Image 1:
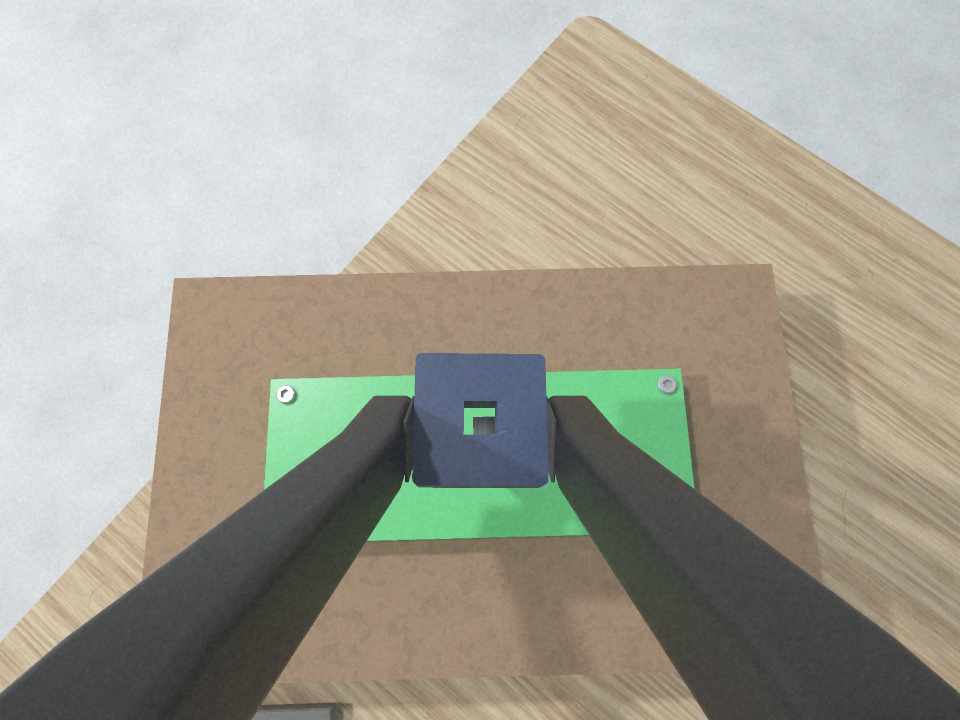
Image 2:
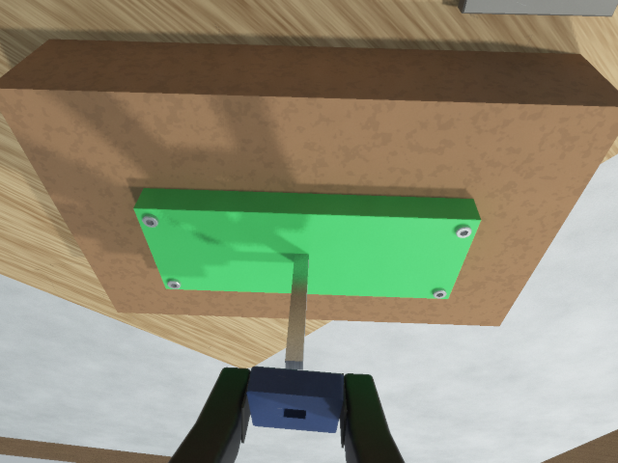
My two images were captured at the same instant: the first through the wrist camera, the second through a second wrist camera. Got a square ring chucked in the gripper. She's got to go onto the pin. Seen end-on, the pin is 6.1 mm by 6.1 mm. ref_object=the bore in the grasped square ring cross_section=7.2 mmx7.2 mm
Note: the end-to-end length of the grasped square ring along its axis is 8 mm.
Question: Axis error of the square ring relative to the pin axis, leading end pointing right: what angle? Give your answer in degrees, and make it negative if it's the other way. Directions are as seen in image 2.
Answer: 2

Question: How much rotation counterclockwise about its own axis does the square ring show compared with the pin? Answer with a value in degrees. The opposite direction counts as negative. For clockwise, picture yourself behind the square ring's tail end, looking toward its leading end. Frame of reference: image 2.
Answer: -1

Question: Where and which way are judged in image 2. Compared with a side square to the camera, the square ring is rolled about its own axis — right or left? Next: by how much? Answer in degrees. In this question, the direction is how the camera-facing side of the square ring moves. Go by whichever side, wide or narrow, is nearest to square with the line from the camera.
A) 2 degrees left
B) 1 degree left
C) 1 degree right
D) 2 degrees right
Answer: A
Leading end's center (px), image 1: (479, 423)
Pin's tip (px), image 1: (485, 429)
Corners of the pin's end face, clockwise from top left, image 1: (472, 417), (498, 416), (499, 441), (473, 442)
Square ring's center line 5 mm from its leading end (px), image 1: (480, 420)
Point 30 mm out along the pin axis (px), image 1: (487, 405)
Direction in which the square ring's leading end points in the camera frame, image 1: [-0.04, 0.26, 0.97]
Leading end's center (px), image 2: (297, 389)
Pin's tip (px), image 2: (294, 365)
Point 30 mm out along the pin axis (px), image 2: (287, 460)
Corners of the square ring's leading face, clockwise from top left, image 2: (251, 365), (344, 373), (336, 409), (256, 402)
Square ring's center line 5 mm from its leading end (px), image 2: (295, 404)
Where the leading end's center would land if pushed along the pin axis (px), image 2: (298, 365)
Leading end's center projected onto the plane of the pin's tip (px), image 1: (479, 429)
